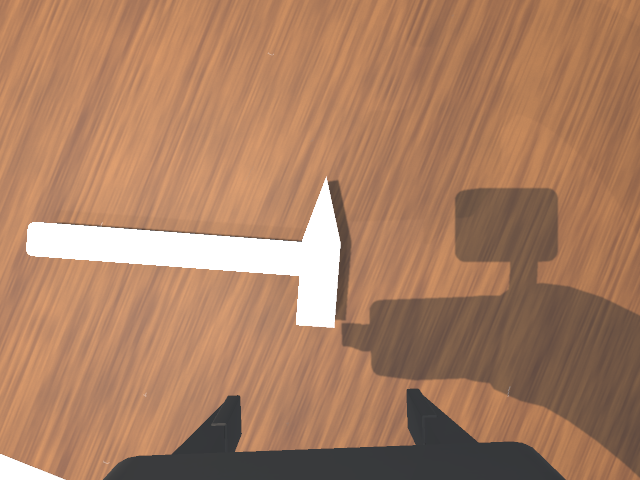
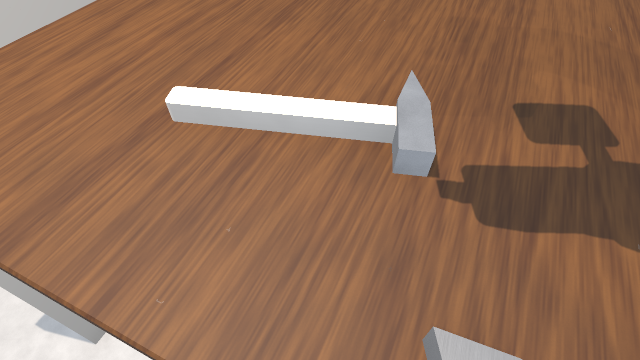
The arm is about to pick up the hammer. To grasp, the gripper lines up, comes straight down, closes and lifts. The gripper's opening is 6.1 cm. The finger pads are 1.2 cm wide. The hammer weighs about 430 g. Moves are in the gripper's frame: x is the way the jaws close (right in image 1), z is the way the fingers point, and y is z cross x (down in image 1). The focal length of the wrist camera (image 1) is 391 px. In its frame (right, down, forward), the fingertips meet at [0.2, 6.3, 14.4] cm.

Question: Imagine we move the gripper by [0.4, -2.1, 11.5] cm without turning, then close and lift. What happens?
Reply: It's held firmly, and lifts cleanly.

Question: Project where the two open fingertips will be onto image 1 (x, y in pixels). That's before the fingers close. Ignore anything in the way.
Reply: [280, 304] and [372, 301]
